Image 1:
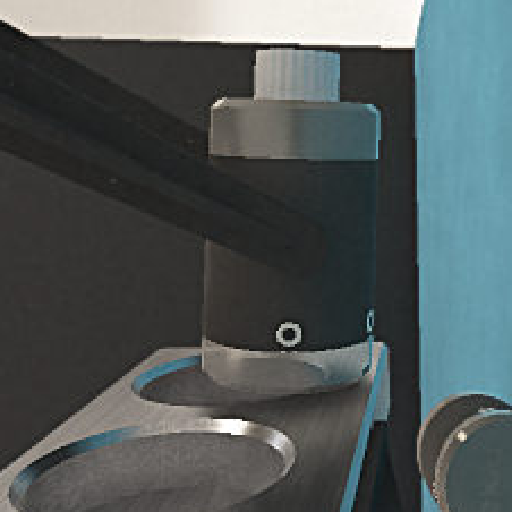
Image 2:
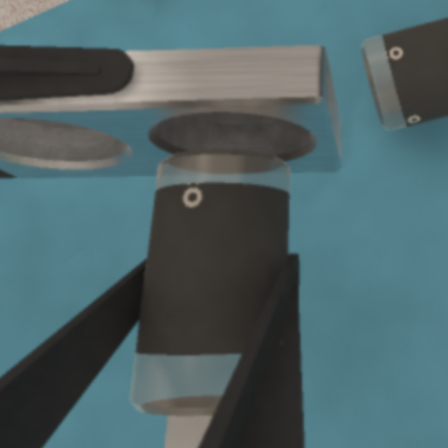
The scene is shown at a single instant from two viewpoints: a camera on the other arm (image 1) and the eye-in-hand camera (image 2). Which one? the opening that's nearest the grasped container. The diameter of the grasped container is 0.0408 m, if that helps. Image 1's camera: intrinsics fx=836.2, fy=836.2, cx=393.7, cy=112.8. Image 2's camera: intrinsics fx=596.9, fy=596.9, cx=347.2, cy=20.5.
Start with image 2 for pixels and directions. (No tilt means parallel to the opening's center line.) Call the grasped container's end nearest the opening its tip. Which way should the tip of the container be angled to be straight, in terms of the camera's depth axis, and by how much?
Away from the camera, 4.0°
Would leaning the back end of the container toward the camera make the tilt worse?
No
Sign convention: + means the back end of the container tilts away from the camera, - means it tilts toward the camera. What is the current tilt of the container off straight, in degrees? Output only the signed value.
+4.0
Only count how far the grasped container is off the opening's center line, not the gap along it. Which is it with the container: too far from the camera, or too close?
Too far from the camera, 15.3 mm.
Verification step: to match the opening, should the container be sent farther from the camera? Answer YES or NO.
NO
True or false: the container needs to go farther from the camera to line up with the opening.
False
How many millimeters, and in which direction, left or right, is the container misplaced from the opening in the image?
1.9 mm, left
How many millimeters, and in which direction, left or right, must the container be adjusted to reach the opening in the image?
1.9 mm, right
